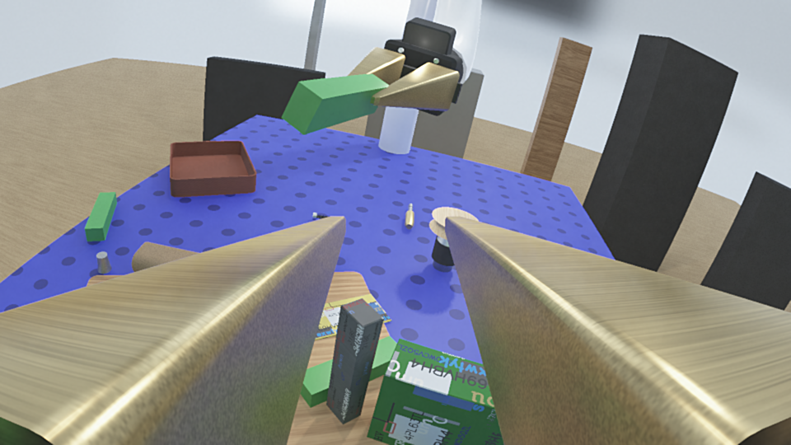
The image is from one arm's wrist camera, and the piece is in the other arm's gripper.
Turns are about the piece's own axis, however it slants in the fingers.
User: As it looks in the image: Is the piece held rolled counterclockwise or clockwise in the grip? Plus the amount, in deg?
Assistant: Clockwise, 17 degrees

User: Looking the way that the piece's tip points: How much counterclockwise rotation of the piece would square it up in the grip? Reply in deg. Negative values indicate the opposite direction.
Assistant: -17
